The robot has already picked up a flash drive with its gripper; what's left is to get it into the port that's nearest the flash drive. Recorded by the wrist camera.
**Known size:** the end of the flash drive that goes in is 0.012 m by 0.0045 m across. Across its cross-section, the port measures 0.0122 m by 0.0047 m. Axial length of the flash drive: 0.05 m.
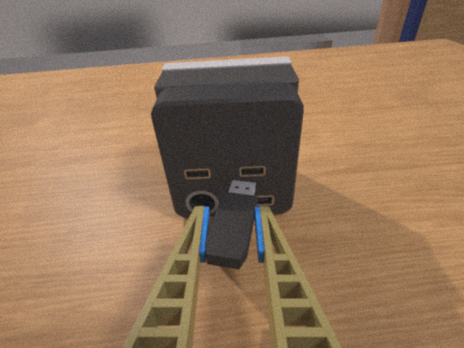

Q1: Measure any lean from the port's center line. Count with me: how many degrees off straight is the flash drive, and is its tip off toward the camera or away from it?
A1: 6 degrees, away from the camera.
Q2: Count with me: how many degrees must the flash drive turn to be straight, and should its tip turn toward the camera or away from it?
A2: 6 degrees, toward the camera.
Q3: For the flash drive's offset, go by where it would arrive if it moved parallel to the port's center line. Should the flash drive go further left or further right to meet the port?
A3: right
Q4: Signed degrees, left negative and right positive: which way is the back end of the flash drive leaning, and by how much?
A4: -11°
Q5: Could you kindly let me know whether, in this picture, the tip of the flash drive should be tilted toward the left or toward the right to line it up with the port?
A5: The tip should be tilted toward the left.
